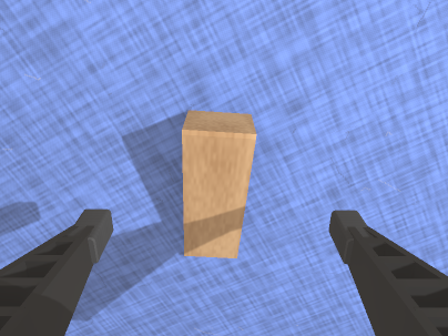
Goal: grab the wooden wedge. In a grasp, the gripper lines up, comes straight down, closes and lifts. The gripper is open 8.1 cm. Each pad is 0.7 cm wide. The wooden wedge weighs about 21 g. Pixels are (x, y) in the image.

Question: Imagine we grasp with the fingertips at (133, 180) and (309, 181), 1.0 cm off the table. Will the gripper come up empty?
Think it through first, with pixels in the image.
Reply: Way in: clear.
The fingers overlap it by 1.0 cm from their tips.
Width at the pads: 2.8 cm
Once gripped, the pads press on it head-on.
Weight: about 21 g
Center of mass: (215, 178), 0.1 cm horizontally from the middle of where it's gripped
The pads can hold that.
Answer: No
